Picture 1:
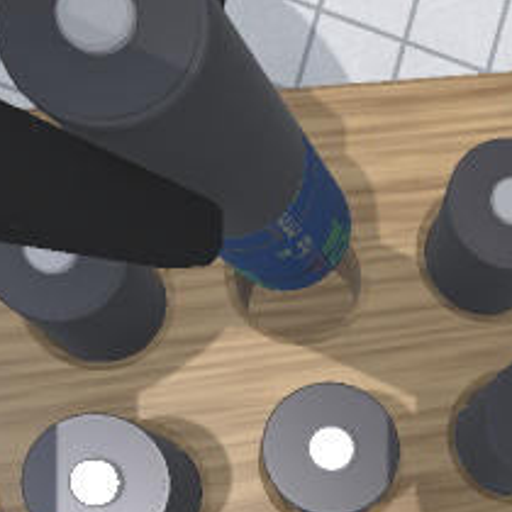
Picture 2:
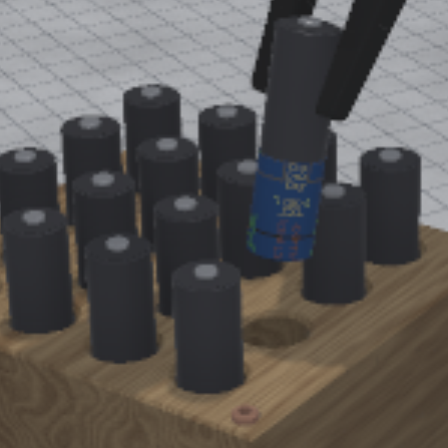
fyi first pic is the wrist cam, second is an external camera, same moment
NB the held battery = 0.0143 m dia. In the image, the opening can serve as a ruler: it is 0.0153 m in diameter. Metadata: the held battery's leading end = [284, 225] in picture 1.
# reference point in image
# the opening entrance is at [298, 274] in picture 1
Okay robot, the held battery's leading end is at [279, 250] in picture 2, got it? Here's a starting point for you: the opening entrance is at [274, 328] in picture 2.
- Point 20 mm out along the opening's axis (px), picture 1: [293, 233]
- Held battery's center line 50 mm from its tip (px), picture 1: [100, 18]
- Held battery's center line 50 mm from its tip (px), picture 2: [309, 24]
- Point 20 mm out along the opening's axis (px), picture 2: [272, 247]
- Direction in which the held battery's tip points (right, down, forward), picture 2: [-0.14, 0.93, 0.34]
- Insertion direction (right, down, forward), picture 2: [0.01, 0.88, 0.47]
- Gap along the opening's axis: 19.2 mm
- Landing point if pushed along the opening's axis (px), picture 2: [280, 328]
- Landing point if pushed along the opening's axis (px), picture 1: [290, 264]

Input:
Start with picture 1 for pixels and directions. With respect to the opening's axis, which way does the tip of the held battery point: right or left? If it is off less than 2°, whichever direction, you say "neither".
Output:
Right

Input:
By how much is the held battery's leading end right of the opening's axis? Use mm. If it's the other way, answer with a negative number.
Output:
-0.9

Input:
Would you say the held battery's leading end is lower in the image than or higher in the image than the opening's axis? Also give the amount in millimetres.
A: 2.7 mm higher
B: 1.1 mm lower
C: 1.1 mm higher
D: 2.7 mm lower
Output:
C

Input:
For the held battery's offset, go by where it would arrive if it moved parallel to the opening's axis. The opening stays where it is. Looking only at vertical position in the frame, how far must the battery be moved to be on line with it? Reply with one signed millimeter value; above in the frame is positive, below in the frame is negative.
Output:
-1.1 mm
